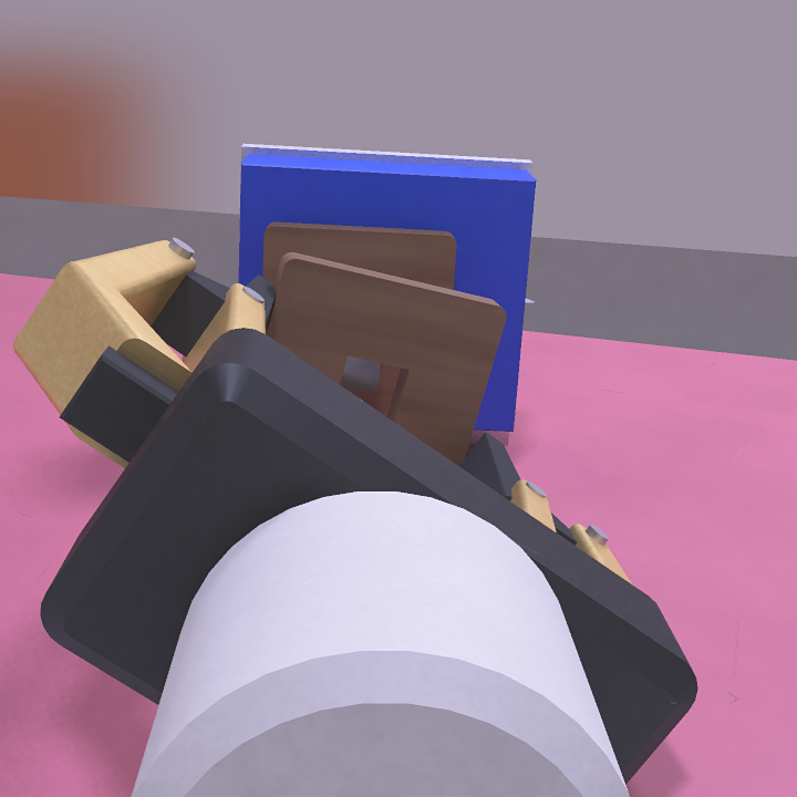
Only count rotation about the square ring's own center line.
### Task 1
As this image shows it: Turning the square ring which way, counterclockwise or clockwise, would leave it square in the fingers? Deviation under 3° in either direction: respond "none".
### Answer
clockwise
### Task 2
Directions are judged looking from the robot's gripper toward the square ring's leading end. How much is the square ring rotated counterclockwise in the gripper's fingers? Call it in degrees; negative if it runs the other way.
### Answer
21
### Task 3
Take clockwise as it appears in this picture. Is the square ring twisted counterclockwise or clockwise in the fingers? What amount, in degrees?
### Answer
counterclockwise, 21°
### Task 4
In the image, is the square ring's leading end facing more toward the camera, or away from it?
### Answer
away
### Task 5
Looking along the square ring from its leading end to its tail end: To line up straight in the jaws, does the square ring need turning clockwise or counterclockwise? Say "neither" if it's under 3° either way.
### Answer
counterclockwise
